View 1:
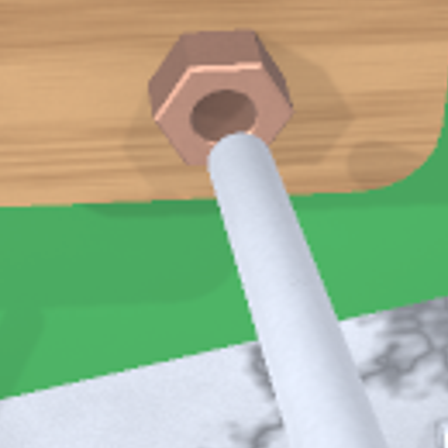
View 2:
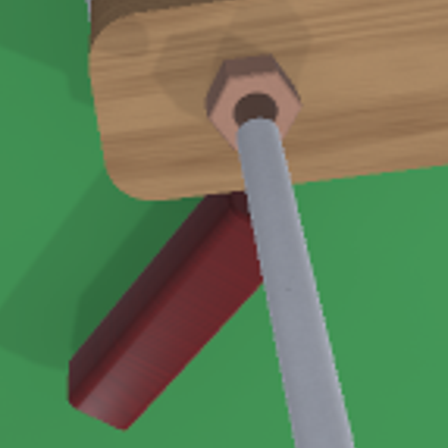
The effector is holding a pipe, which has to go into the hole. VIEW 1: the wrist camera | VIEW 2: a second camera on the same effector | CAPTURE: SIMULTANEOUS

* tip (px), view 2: [257, 134]
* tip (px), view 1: [239, 162]
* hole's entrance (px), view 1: [224, 118]
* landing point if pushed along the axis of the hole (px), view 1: [230, 119]
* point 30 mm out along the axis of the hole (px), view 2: [284, 214]
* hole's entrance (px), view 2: [255, 113]
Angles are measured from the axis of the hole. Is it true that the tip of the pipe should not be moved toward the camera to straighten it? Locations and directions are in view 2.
Yes
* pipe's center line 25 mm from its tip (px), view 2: [284, 258]
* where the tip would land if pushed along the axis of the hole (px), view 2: [251, 112]
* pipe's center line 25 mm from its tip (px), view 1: [278, 274]
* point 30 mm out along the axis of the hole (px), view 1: [266, 309]
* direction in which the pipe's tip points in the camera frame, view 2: [-0.04, -0.75, 0.66]
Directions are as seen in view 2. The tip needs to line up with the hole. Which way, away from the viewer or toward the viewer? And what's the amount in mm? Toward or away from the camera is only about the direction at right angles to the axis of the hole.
0.3 mm away
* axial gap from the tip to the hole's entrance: 7.6 mm
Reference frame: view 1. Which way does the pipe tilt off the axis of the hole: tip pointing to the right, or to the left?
left
